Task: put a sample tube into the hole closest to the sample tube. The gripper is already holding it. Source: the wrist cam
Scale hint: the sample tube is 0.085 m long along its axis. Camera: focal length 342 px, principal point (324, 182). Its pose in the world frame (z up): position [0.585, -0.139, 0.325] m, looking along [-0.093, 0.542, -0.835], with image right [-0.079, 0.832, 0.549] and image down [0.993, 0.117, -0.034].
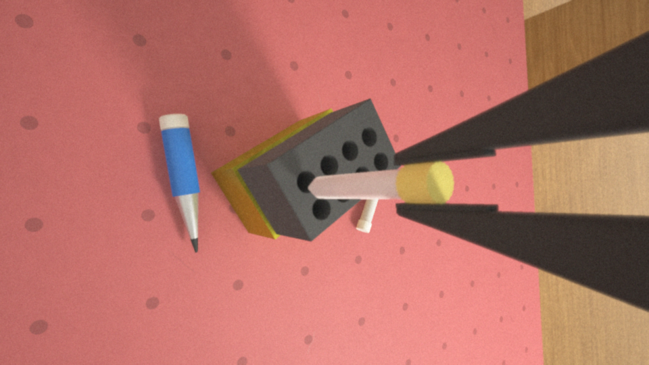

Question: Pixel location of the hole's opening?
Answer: (306, 181)

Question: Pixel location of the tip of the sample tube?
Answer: (310, 187)

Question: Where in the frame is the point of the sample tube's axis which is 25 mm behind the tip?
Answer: (337, 186)

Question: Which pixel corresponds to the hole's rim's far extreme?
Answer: (316, 181)

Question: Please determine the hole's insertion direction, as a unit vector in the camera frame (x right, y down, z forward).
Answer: [-0.55, 0.03, 0.84]

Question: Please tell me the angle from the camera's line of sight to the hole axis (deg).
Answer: 30.4 deg

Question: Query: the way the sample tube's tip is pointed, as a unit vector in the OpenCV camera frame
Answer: [-0.55, 0.03, 0.84]

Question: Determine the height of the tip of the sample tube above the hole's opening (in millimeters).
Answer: 2.8 mm

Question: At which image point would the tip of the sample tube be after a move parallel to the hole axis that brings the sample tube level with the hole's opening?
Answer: (307, 188)

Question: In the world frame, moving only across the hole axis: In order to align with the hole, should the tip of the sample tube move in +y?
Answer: No

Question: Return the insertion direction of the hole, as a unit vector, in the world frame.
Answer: [0.00, 0.00, -1.00]

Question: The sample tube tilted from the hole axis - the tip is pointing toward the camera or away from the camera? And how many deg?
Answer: 0.0 deg

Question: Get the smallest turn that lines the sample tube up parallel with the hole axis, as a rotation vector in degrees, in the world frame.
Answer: [0, 0, 0]

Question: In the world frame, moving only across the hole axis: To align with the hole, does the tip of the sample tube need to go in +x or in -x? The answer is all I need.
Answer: -x

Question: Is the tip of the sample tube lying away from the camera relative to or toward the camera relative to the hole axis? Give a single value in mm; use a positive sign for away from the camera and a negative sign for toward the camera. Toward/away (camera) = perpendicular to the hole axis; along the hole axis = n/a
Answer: 0.5
